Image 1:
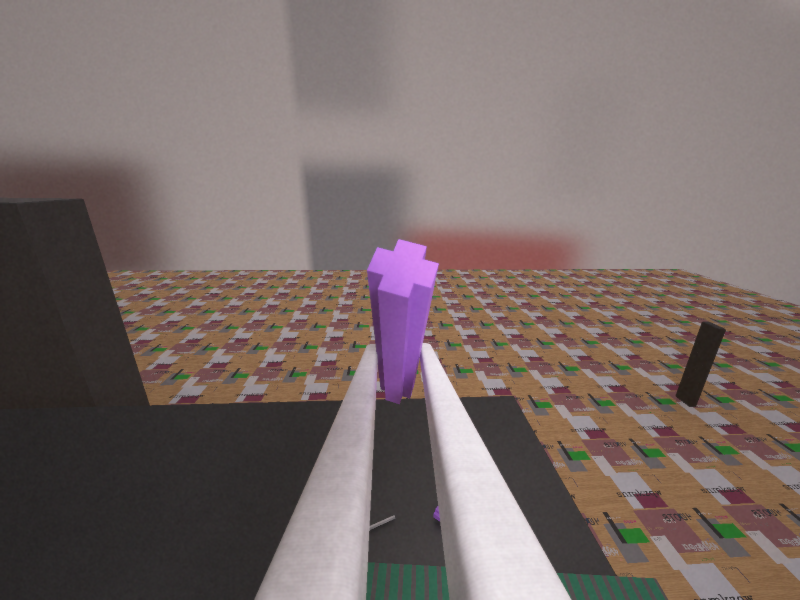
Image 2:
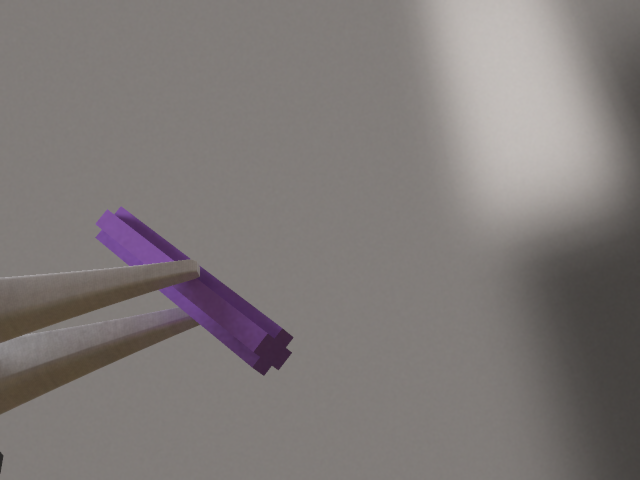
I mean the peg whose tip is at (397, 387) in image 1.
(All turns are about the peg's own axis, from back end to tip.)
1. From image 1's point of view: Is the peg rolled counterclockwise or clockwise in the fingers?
clockwise
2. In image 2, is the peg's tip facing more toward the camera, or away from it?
toward
